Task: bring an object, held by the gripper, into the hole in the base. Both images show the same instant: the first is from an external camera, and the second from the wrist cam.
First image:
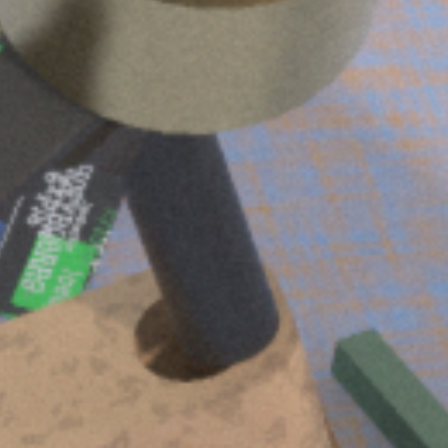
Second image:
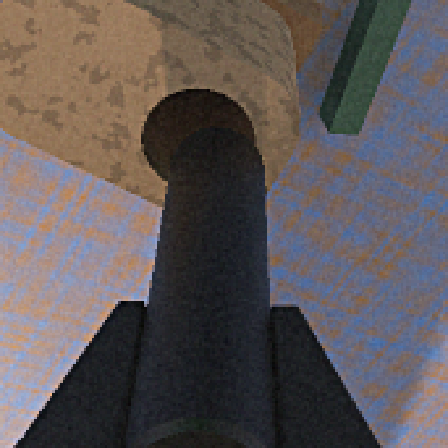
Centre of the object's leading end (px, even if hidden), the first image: (230, 331)
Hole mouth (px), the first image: (194, 333)
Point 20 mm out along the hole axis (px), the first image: (169, 255)
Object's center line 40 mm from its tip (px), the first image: (169, 162)
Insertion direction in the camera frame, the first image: [0.30, 0.67, 0.67]
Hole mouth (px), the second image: (198, 141)
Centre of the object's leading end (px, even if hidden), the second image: (217, 169)
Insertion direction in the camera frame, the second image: [0.01, -0.52, 0.85]
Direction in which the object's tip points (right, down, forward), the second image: [0.01, -0.45, 0.89]
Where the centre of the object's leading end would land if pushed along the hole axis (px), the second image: (217, 167)
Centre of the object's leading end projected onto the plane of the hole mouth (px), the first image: (231, 334)
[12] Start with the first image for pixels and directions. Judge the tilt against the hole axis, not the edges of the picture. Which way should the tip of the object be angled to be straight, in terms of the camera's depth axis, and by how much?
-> Away from the camera, 4°
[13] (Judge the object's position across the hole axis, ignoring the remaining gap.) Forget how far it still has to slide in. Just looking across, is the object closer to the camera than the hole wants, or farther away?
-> closer
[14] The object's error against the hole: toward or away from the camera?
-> Toward
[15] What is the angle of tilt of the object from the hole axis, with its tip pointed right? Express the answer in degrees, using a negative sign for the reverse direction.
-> 2
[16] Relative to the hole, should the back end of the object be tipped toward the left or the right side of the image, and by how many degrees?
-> Toward the right side, 2 degrees
